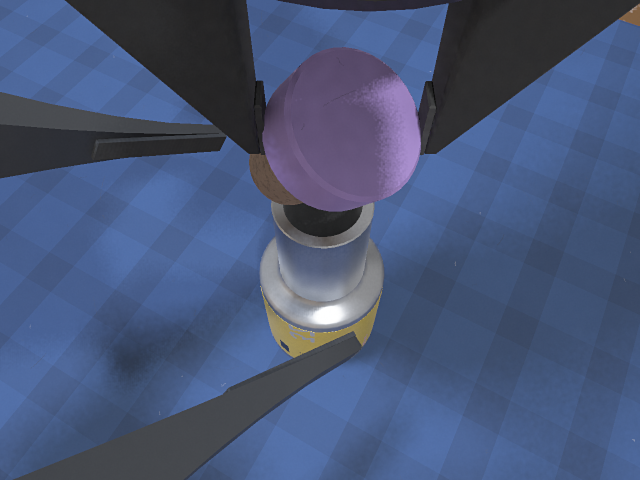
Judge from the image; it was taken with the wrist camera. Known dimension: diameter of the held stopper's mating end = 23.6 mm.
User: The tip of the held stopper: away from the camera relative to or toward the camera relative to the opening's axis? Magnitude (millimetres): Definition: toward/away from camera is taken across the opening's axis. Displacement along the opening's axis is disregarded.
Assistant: Away, 1.7 mm

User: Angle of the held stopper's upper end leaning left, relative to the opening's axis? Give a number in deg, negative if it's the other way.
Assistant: -25

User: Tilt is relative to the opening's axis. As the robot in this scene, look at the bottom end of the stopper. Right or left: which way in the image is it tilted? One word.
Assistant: left

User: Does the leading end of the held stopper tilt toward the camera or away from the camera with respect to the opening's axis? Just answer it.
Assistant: Away

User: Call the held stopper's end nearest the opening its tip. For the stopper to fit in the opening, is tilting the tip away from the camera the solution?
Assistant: No

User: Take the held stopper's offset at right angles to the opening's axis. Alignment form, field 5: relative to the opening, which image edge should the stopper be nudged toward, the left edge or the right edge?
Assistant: Right edge

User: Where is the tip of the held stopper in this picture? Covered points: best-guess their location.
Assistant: (286,166)

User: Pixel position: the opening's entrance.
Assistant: (322,202)

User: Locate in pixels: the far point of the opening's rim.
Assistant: (321,170)

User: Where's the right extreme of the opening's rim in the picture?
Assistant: (362,200)

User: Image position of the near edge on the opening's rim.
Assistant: (324,236)

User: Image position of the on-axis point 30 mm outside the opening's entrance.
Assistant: (323,134)

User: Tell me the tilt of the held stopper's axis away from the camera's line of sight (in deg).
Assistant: 27 deg

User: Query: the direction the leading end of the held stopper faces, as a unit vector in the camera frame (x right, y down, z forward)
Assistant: [-0.45, 0.12, 0.88]

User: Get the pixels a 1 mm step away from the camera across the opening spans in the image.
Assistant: 2.8

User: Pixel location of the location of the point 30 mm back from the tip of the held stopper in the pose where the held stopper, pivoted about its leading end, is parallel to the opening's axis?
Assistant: (279,83)

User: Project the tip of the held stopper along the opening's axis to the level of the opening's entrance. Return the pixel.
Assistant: (289,198)

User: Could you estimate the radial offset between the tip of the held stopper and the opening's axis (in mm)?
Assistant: 10.1 mm
